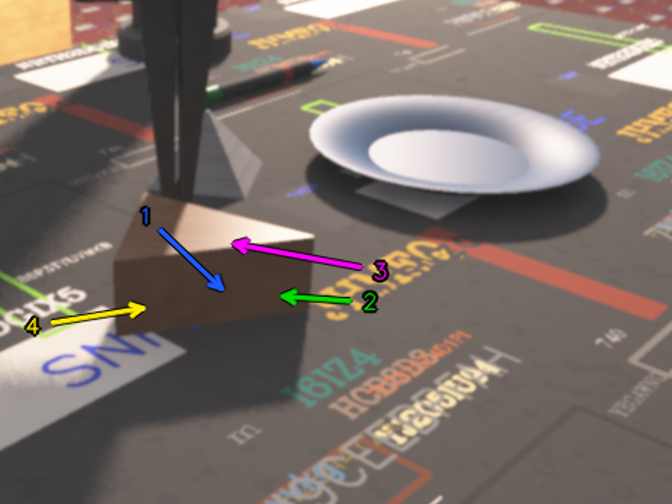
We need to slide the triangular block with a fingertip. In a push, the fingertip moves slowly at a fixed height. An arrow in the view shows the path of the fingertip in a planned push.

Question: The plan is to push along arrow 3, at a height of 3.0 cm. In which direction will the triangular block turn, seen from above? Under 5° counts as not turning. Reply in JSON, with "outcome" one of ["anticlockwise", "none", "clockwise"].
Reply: {"outcome": "anticlockwise"}
